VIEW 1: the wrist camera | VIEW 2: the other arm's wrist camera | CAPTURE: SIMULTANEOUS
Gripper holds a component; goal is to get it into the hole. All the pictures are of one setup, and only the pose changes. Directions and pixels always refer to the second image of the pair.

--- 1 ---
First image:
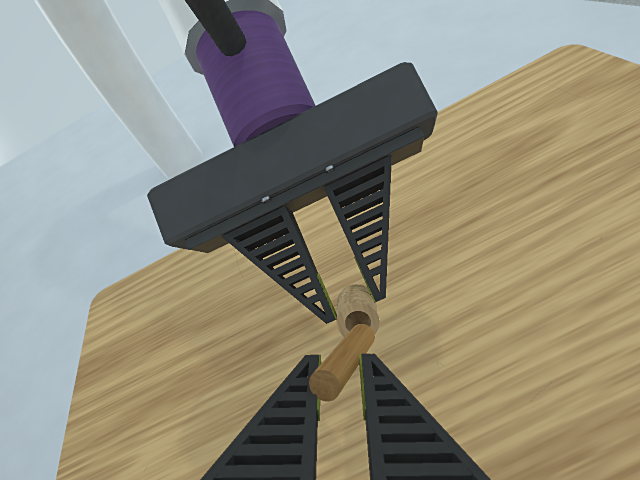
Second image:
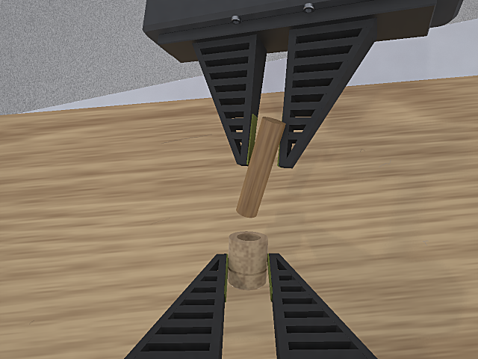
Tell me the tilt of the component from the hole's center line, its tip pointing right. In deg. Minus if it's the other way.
-13
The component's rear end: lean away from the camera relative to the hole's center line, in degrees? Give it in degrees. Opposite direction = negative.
-15
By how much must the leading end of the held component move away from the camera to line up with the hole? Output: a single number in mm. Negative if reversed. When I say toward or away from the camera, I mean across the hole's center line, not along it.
0
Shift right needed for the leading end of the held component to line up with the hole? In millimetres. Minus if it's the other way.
1
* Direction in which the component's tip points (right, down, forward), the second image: [-0.26, 0.89, 0.38]
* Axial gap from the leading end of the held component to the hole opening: 13 mm

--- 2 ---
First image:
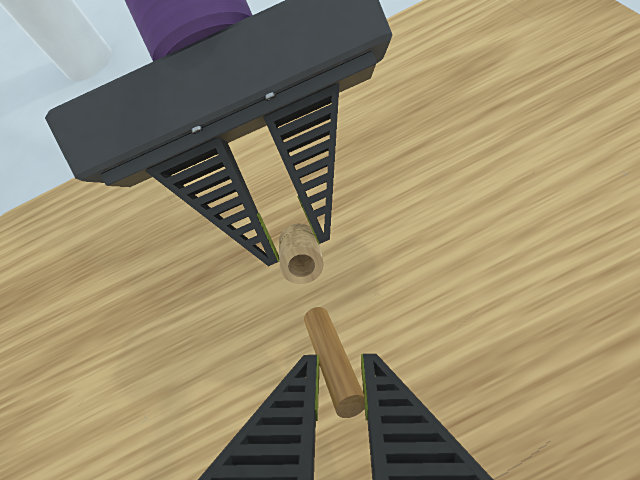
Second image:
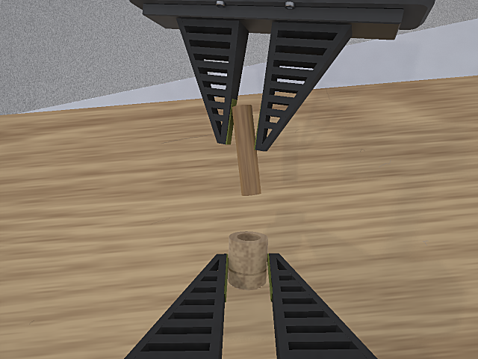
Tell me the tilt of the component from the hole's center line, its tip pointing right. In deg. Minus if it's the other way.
8
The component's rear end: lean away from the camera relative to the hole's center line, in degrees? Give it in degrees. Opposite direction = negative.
3
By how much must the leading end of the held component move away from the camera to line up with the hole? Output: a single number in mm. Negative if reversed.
-15
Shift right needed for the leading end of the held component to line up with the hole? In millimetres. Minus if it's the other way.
-1
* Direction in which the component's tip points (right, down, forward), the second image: [0.11, 0.99, 0.08]
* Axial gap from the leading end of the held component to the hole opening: 19 mm

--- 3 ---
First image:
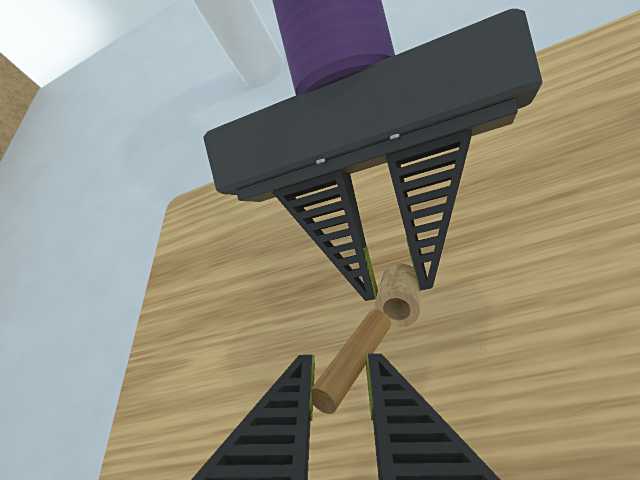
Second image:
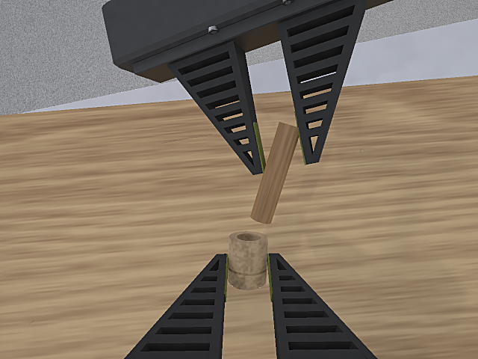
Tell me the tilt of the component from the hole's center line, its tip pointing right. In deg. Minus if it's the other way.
-14
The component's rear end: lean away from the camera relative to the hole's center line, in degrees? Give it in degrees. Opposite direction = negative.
-4
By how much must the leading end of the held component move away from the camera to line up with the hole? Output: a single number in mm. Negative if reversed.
3
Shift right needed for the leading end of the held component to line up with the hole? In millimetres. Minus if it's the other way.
-6
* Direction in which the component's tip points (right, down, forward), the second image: [-0.28, 0.94, 0.22]
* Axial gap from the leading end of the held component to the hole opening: 10 mm

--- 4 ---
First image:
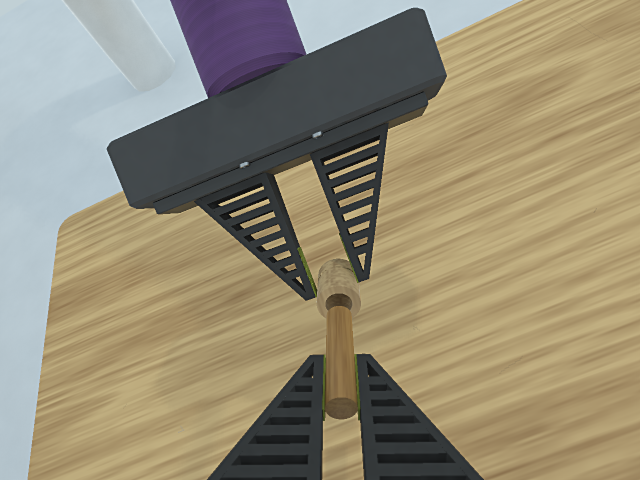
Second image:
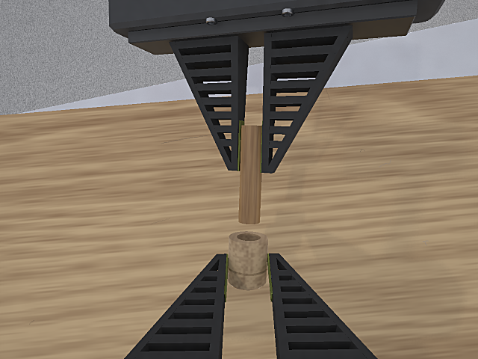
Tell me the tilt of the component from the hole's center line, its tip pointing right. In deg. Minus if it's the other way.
0
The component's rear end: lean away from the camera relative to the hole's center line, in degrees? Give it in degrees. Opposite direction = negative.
0
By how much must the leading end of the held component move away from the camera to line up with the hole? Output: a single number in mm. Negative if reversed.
0
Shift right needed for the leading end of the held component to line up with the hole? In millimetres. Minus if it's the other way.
0
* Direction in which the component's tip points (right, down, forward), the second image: [-0.03, 0.99, 0.14]
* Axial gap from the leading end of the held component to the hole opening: 8 mm
